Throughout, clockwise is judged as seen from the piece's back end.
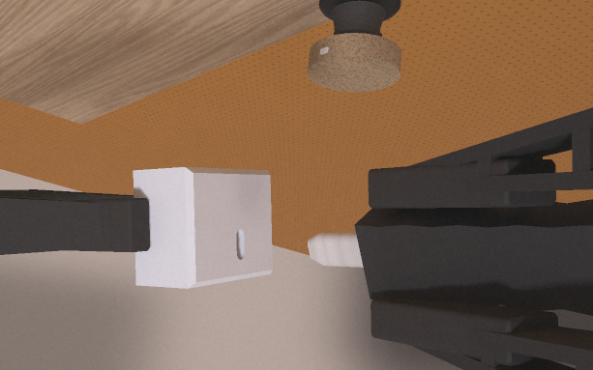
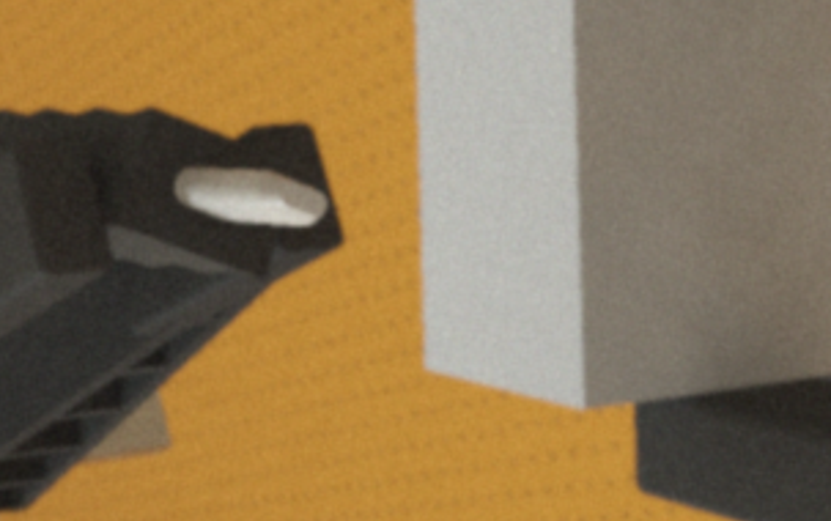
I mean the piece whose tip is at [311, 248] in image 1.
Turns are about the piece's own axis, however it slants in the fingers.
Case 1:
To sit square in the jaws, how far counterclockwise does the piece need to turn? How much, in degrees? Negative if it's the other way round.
-22
